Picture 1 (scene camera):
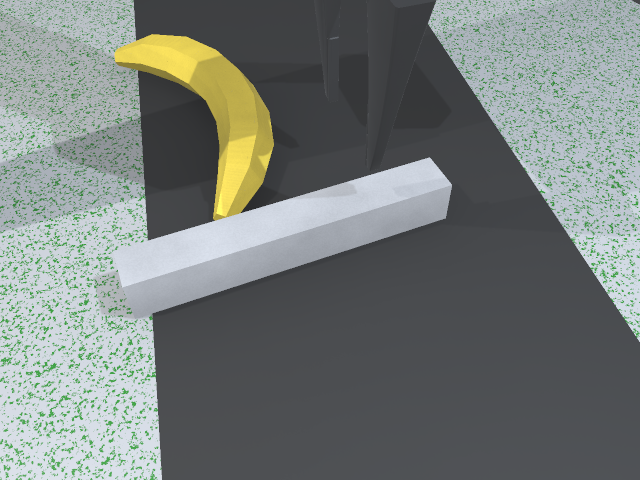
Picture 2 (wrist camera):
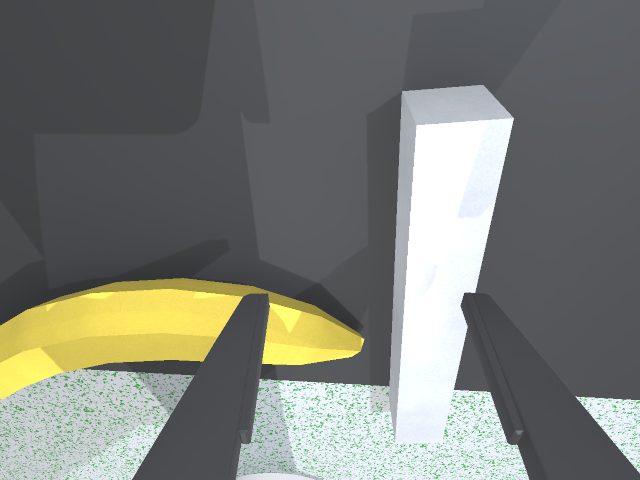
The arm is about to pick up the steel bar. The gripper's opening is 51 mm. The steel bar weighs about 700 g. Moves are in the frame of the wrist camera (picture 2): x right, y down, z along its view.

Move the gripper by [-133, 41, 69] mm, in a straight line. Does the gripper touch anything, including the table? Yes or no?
Yes

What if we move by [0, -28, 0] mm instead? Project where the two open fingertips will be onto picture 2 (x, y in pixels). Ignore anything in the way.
[269, 195] and [461, 193]

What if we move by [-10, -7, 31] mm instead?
[250, 266] and [400, 266]

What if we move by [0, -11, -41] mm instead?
[239, 270] and [547, 268]
